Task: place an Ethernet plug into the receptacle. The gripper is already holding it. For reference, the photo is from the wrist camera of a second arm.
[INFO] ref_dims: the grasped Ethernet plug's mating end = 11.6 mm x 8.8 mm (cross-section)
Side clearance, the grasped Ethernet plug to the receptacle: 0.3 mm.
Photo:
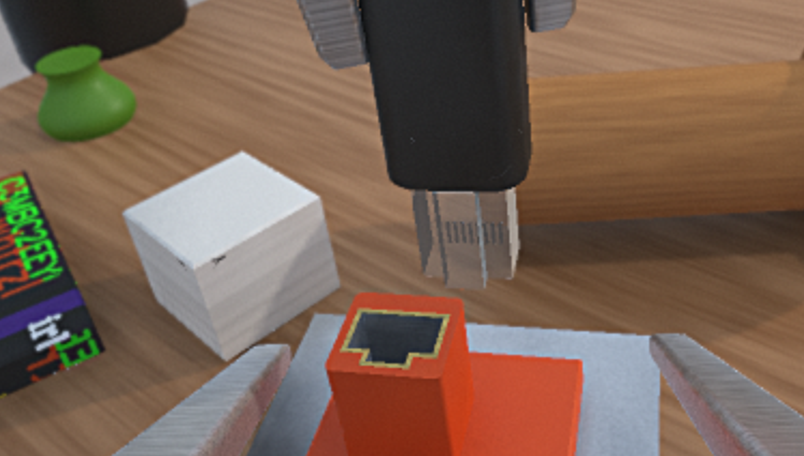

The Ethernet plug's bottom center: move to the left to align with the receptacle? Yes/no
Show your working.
Bottom at (472, 262), receptacle at (396, 332)
Gap along the axis ≈ 11.9 mm
Pushed straight in, it lands at (479, 329)
Its miss has a component of 83.0 px to the right
Scale that way ≈ 7.23 px/mm
Offset = 83.0 / 7.23 = 11.5 mm
=> Yes
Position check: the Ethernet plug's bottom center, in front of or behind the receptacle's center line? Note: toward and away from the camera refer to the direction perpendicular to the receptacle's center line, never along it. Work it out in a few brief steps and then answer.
Bottom at (472, 262), receptacle at (396, 332)
Gap along the axis ≈ 11.9 mm
Pushed straight in, it lands at (479, 329)
Its miss has a component of 9.6 px toward the viewer
Scale that way ≈ 5.01 px/mm
Offset = 9.6 / 5.01 = 1.9 mm
=> In front
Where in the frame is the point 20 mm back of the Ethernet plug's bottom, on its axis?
(457, 130)
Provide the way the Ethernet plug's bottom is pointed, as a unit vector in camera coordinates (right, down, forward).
[0.08, 0.82, 0.57]
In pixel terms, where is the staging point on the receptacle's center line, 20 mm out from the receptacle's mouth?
(374, 217)
